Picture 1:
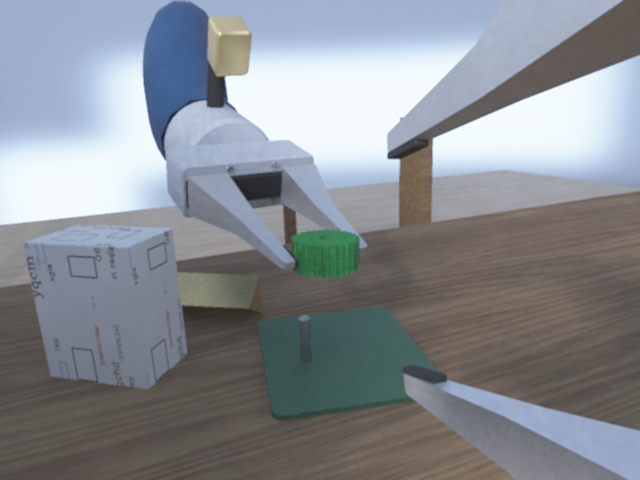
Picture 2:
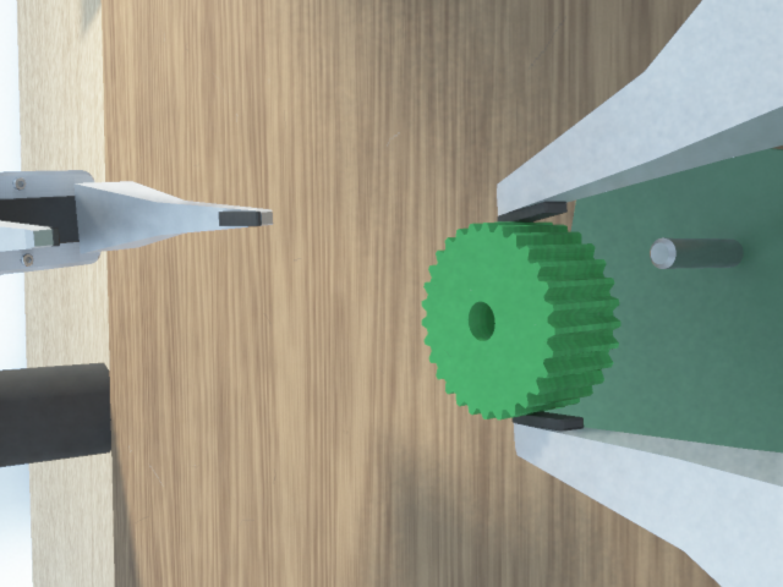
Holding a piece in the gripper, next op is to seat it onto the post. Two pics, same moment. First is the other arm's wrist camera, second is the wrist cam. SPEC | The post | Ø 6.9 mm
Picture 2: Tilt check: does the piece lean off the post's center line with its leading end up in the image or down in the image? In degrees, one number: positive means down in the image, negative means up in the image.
-1
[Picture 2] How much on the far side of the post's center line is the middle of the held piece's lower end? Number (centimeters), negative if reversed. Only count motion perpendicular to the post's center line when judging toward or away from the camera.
0.60
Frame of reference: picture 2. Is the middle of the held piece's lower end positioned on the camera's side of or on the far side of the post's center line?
Far side
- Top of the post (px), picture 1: [304, 316]
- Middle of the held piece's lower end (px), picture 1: [325, 267]
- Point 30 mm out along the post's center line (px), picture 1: [301, 268]
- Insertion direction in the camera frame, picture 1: [0.03, 0.96, 0.28]
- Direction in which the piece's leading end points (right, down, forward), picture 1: [0.01, 0.96, 0.27]
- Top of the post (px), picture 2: [659, 253]
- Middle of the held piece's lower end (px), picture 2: [545, 315]
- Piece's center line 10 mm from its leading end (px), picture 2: [510, 318]
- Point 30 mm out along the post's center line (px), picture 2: [565, 254]
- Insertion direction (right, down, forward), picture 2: [0.81, -0.03, 0.58]
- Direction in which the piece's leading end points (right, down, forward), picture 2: [0.81, -0.06, 0.58]
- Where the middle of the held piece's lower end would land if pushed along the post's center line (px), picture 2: [639, 308]
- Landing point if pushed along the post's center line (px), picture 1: [327, 315]
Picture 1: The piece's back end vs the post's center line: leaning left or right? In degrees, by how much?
Right, 1°
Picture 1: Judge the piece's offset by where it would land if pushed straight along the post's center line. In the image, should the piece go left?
Yes
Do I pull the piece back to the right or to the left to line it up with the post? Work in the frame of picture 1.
left
